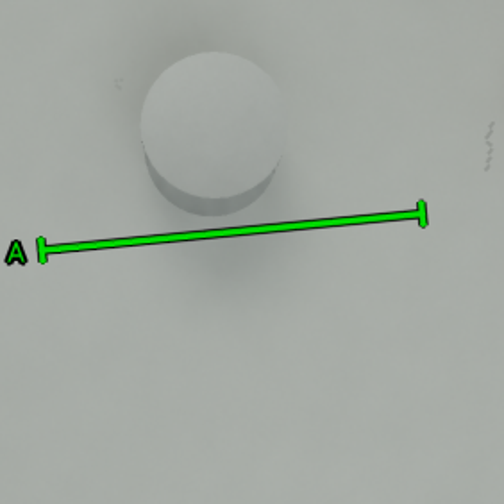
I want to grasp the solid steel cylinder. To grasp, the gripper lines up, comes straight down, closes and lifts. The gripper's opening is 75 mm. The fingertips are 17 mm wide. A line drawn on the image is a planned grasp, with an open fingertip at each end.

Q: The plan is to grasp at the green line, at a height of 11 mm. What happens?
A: A finger catches its edge, and pushes it aside.
